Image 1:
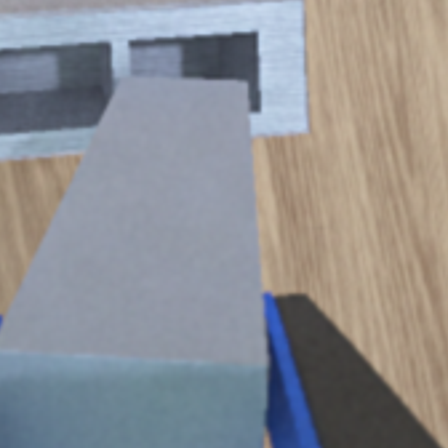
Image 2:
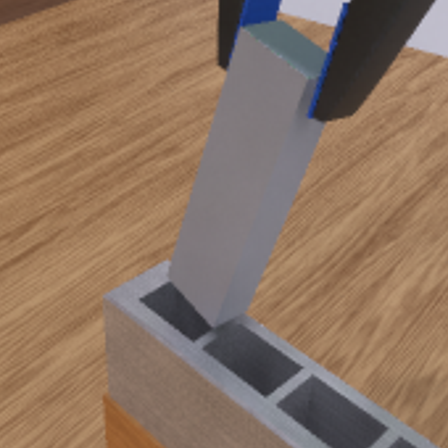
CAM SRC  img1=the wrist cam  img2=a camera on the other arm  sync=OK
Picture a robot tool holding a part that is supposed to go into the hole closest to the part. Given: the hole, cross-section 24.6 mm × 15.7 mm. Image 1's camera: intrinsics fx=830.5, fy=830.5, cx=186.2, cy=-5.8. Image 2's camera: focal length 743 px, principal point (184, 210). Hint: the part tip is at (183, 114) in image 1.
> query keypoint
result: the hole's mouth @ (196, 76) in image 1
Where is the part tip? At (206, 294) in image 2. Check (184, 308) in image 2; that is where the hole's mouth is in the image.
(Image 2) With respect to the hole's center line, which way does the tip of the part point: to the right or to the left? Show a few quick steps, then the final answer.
Tip at (206, 294)
50 mm back along its center line: (252, 164)
If it were straight, that would be at (211, 148)
The difference has a component of 40.6 px to the right
At about 3.87 px/mm, that's 40.6 / 3.87 = 10.5 mm
Its back end leans asin(10.5 / 50) = 12° that way, so its tip points to the left
=> Left
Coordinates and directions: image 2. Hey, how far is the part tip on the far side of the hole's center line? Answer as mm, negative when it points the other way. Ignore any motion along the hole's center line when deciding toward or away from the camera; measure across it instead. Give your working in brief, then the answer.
Image 2: tip at (206, 294), hole at (184, 308)
Image 1: tip at (183, 114), hole at (196, 76)
Let g be the gap along the axis, d the offset away from image 2's camera, and s the offset to the right in image 2
s ≈ 6.6 mm
In image 2 it looks 4.3 mm out along the axis: 0.74 g + 0.67 d - 0.01 s = 4.3
In image 1 it looks 3.2 mm out along the axis: 0.25 g + 0.97 d + 0.06 s = 3.2
Solving: g = 4.3 mm, d = 1.8 mm
=> 1.8
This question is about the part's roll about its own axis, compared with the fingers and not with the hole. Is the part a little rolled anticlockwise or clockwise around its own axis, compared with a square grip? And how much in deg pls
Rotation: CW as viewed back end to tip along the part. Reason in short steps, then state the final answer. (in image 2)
Across its tip, its midline runs from (183, 269) to (230, 320)
Square in the fingers, that would run from (182, 270) to (232, 319)
So it's rolled about 4° clockwise
=> Clockwise, 4 deg
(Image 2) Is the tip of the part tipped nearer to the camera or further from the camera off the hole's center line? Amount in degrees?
Further, 6 deg
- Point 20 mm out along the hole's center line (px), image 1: (217, 98)
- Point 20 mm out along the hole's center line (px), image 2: (184, 255)
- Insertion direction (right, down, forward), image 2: [-0.01, 0.82, 0.57]
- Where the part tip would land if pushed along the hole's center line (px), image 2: (206, 304)
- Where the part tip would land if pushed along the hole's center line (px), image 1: (179, 109)
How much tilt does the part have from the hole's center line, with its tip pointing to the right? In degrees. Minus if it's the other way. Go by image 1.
13
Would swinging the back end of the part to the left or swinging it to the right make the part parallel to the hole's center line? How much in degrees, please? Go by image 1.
Right, 13 deg
